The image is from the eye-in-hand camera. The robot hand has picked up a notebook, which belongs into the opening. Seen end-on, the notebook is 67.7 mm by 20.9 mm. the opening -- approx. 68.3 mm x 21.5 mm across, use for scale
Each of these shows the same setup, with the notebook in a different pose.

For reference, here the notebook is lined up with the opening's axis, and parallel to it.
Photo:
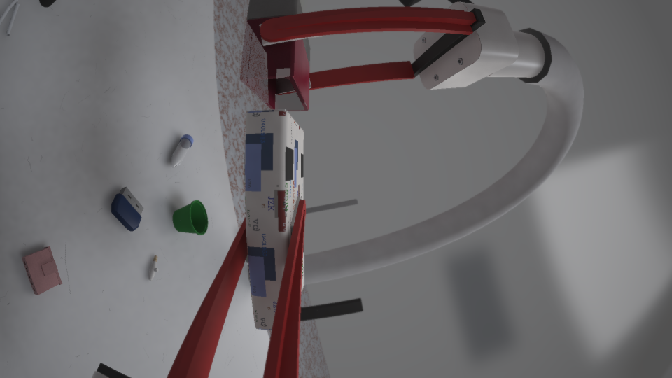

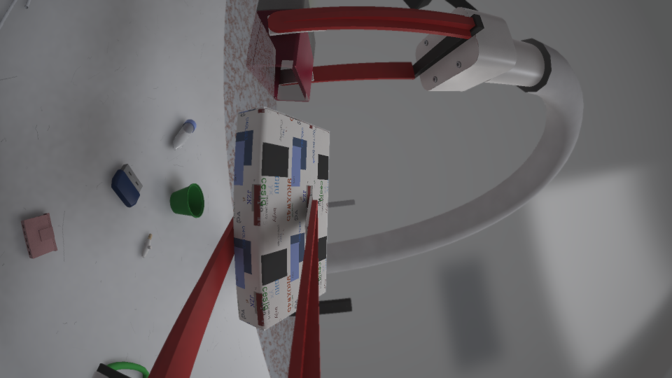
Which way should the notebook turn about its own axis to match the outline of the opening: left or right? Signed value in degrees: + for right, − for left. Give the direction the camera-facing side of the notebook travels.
27
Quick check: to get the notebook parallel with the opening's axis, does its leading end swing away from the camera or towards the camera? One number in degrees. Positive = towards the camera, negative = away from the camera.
4
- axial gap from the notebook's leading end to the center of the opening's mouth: 23.5 mm

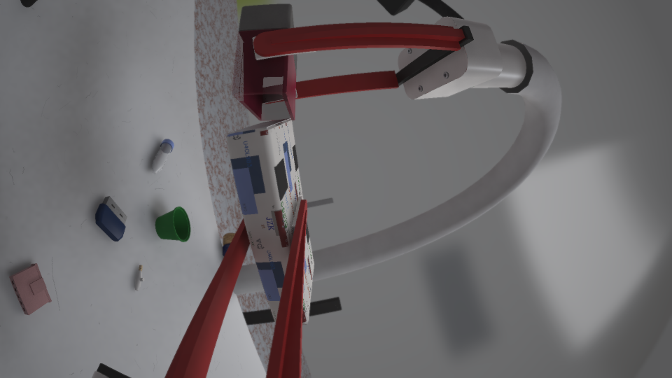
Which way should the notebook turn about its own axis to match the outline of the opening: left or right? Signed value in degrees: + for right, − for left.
6
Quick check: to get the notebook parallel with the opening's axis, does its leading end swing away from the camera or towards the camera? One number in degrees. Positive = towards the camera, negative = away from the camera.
-12
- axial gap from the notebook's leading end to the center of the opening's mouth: 10.7 mm

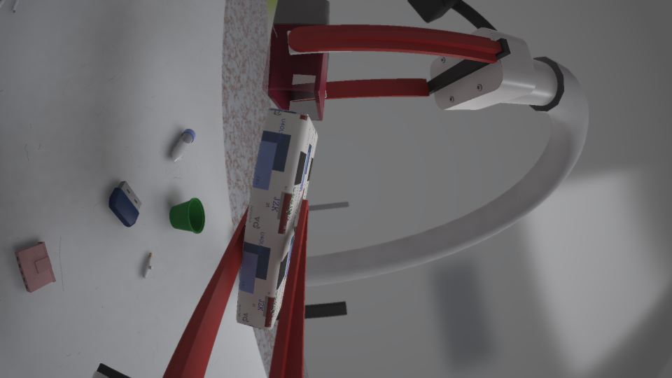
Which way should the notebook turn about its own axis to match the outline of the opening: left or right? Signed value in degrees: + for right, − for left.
2
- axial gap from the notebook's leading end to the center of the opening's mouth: 8.6 mm

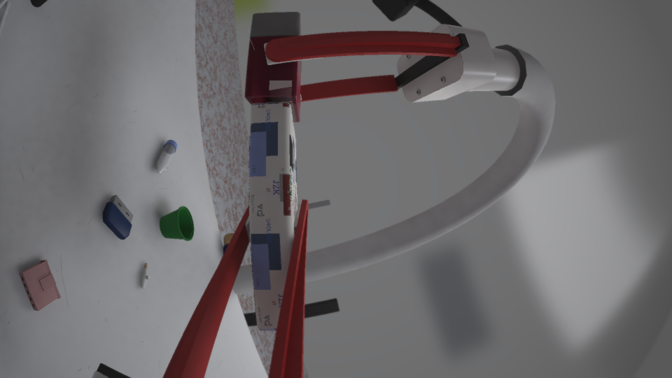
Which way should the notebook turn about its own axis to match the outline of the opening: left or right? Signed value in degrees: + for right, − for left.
0
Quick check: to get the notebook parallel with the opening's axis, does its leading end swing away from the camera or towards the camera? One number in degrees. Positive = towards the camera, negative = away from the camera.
11
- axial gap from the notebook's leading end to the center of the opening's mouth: 8.3 mm
